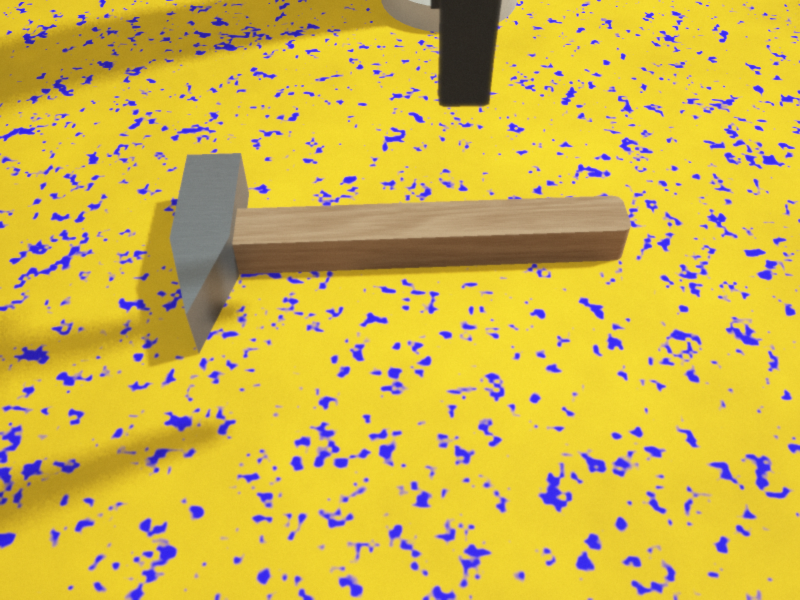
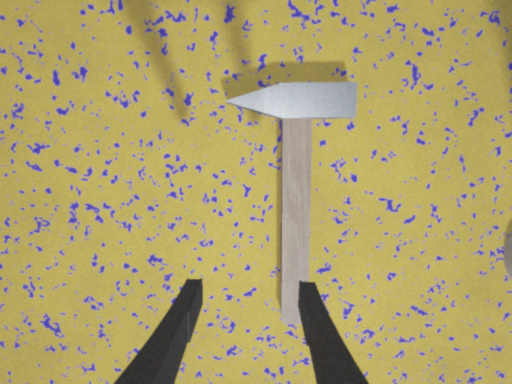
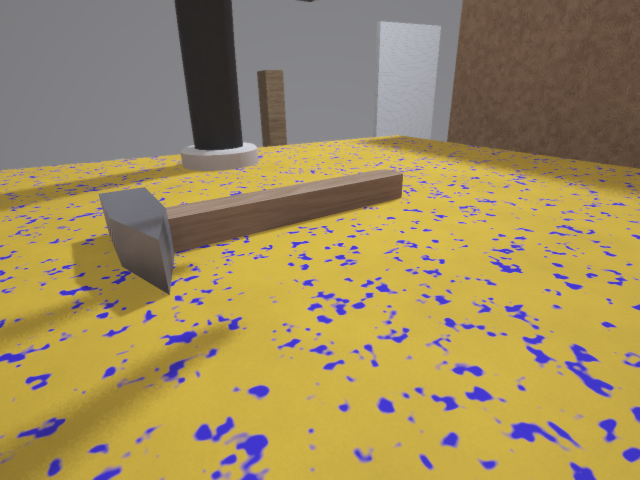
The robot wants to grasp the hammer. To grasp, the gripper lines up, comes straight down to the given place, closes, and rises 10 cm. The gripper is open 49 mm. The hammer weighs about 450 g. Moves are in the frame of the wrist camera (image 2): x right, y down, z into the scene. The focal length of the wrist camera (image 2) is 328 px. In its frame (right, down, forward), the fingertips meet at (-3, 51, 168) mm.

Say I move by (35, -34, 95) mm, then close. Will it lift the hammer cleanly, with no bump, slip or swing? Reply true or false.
false
